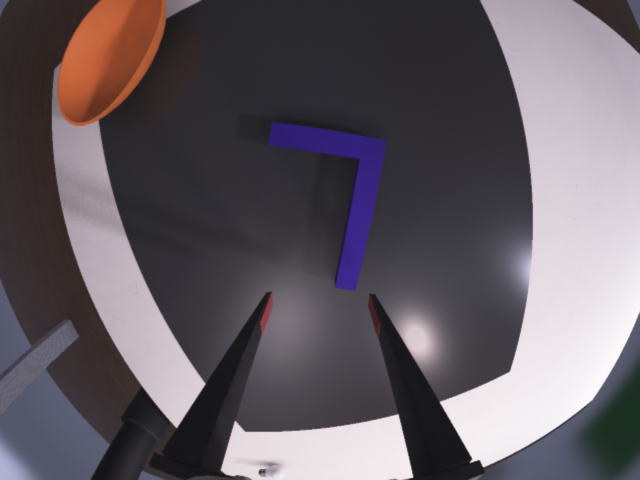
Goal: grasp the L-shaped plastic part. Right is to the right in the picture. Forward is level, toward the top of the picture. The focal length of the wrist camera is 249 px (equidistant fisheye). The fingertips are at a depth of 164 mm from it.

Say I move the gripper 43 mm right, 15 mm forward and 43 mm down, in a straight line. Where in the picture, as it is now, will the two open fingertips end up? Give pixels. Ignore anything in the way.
(334, 255) and (411, 256)

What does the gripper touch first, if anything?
The table
